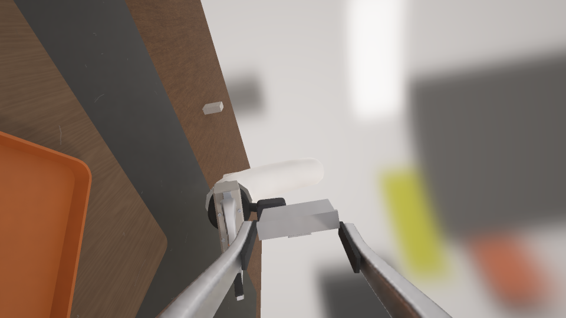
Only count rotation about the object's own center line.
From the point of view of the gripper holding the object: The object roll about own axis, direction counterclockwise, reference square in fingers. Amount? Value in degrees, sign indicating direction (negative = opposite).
10.3
